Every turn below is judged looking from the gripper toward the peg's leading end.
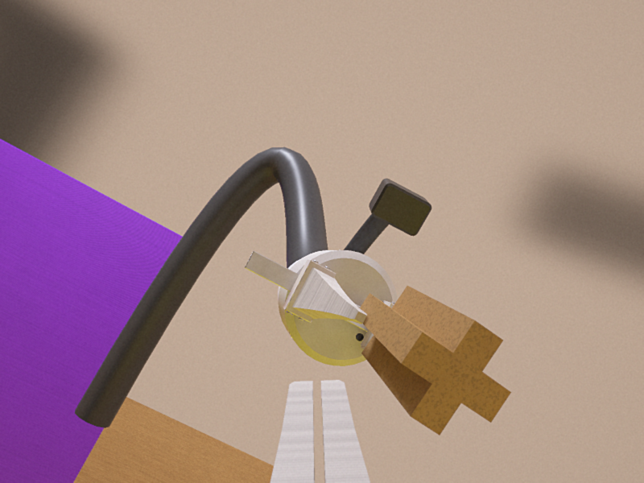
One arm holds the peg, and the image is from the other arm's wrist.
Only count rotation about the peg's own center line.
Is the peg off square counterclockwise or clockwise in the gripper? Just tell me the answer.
counterclockwise
